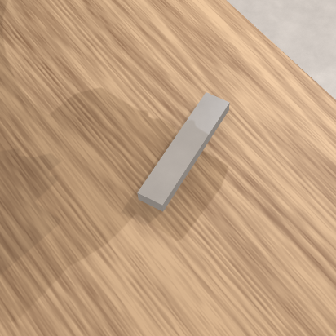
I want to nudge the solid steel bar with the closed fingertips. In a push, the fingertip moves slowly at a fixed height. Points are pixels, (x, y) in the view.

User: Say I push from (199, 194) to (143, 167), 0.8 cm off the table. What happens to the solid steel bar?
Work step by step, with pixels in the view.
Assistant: In the view, it goes mostly left.
The center of mass is at (185, 149).
The push's line passes below the center of mass.
Pushing left, below the center of mass, turns it clockwise.
Answer: It slides, and turns clockwise by about 35° (seen from above).
